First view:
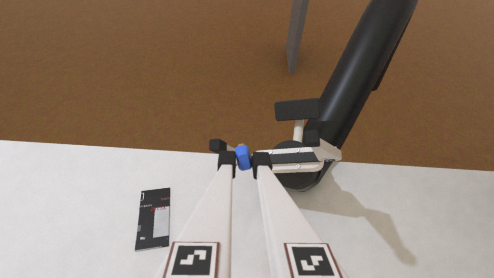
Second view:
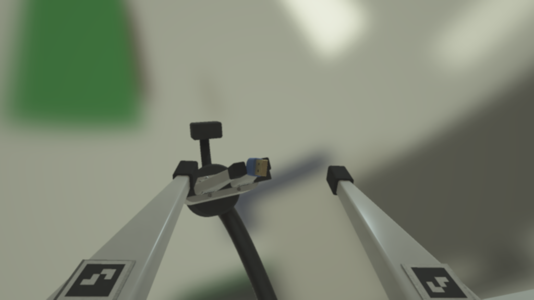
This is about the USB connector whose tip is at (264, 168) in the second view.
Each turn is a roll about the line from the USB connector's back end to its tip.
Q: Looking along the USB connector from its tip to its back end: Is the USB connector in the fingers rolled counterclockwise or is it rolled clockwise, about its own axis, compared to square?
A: Clockwise
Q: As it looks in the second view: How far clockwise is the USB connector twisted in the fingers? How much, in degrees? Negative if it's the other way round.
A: 16
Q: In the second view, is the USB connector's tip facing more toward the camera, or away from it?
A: Toward
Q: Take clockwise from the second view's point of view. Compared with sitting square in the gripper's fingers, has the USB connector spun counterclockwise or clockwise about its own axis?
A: Clockwise
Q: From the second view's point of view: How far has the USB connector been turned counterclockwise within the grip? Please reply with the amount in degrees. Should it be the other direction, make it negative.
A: -16
